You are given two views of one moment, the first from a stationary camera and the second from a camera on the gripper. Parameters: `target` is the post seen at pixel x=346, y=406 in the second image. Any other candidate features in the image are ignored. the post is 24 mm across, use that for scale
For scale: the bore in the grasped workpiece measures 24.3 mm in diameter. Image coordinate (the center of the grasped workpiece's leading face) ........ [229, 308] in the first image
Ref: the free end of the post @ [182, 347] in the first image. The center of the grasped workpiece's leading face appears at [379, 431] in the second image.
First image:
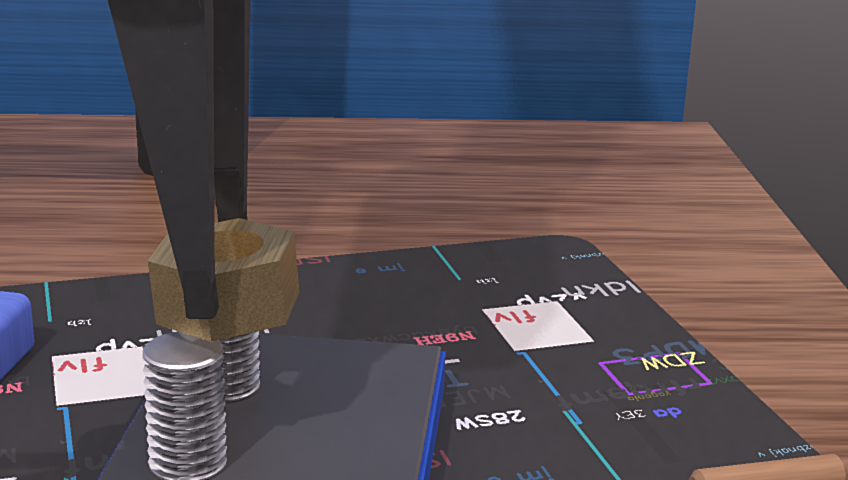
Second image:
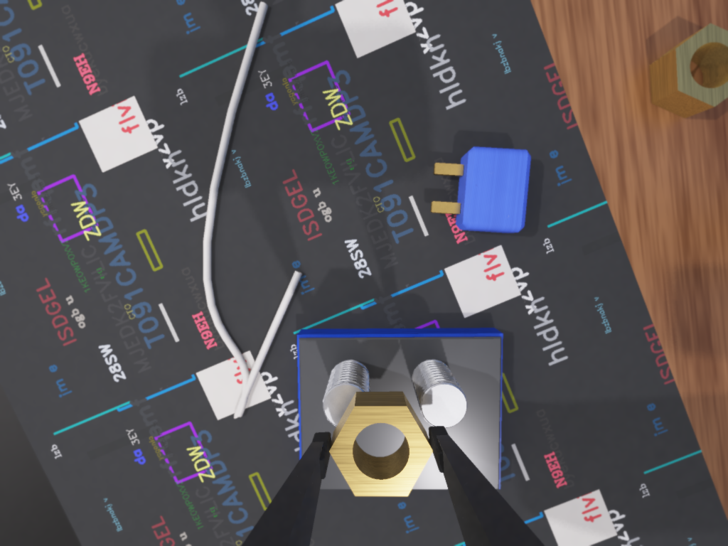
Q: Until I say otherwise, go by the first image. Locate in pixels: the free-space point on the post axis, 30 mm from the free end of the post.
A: [178, 252]
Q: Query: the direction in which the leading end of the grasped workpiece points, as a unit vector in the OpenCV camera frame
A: [0.04, 0.92, 0.38]
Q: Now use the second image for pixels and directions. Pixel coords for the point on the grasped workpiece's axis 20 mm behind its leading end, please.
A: [381, 450]
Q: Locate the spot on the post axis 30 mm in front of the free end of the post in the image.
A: [342, 436]
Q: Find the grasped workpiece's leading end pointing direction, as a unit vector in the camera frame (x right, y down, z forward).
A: [0.01, 0.00, 1.00]
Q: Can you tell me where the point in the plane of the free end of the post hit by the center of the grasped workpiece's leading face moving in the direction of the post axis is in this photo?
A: [379, 426]
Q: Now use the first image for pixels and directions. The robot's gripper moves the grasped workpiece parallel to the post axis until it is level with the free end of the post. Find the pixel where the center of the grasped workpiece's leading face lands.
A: [229, 325]
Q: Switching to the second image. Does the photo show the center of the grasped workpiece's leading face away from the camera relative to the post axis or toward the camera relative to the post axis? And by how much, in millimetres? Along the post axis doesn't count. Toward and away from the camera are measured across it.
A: Away, 9 mm
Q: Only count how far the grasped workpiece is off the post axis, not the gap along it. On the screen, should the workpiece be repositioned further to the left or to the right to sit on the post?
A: It should be repositioned further to the left.
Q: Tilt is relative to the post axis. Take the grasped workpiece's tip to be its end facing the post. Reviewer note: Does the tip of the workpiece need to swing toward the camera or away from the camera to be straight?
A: The tip needs to swing 4° toward the camera.
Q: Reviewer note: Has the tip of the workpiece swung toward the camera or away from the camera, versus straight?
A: The tip has swung 4° away from the camera.
